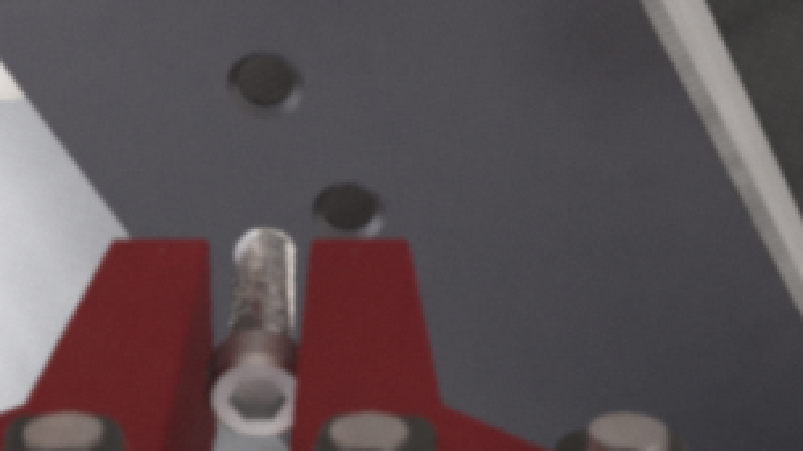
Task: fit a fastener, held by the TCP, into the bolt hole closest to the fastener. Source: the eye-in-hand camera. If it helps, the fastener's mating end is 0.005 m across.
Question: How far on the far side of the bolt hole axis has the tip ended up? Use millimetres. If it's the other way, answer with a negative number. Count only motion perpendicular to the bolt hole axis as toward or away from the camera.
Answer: -1.3

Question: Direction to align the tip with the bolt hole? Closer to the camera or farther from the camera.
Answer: farther

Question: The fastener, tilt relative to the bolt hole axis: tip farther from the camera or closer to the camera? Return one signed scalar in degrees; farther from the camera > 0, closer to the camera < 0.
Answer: 3

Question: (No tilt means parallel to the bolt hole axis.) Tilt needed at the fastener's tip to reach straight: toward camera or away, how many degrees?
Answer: Toward, 3°

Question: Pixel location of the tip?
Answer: (265, 251)

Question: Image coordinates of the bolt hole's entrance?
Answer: (265, 85)

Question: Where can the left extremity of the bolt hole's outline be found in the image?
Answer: (236, 82)

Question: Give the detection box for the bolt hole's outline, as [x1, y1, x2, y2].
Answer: [236, 60, 294, 110]

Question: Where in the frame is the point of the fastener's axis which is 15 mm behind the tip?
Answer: (259, 356)

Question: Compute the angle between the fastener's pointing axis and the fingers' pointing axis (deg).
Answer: 11

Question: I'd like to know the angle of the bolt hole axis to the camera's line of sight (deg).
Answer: 31

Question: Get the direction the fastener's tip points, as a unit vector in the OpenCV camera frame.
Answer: [-0.02, -0.58, 0.82]

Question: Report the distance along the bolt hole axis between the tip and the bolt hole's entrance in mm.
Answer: 28.9 mm

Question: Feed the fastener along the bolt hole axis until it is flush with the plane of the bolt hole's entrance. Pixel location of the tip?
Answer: (281, 75)
